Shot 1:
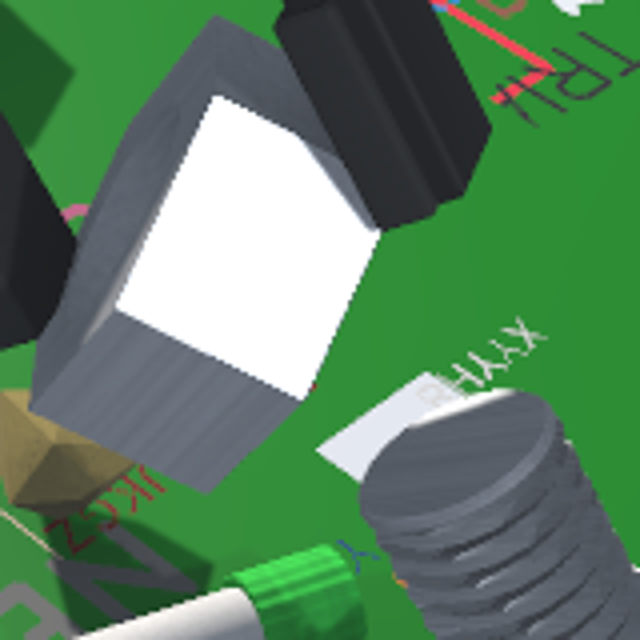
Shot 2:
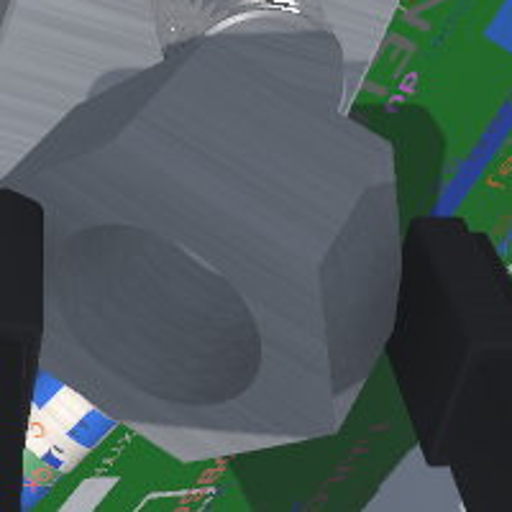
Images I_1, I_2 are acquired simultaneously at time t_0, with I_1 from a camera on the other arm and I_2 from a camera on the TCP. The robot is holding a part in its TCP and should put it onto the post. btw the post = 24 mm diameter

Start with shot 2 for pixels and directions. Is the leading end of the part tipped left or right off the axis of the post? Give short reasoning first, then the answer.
Leading end at [239, 204]
20 mm back along its center line: [154, 316]
If it were straight, that would be at [266, 312]
The difference has a component of 110.4 px left
At about 10.01 px/mm, that's 110.4 / 10.01 = 11.0 mm
Its tail end leans asin(11.0 / 20) = 33° that way, so its leading end points right
So: Right

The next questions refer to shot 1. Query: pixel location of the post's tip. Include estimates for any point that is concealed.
[452, 452]

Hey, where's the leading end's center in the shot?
[298, 299]

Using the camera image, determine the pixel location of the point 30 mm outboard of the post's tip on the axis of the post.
[327, 220]

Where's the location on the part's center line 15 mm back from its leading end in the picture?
[169, 234]

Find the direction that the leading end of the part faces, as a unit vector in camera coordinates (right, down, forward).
[0.86, 0.42, 0.29]

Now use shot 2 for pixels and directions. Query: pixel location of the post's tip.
[262, 92]

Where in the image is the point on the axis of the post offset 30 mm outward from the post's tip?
[305, 220]

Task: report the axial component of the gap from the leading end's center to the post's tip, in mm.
23.6

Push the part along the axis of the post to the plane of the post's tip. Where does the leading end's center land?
[213, 105]

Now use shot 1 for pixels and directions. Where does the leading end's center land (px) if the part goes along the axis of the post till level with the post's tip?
[398, 478]

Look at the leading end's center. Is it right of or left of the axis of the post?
Left
